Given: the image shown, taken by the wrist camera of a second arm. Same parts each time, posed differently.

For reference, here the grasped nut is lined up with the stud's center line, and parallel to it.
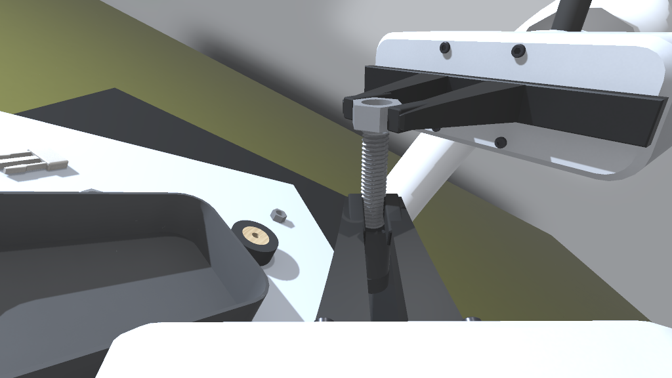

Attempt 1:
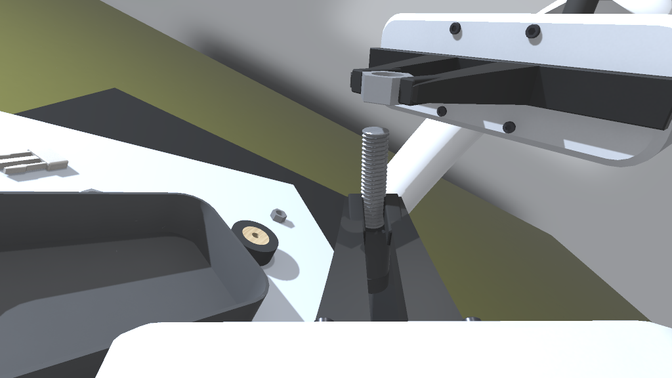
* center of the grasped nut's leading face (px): (385, 100)
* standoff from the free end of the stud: 11 mm
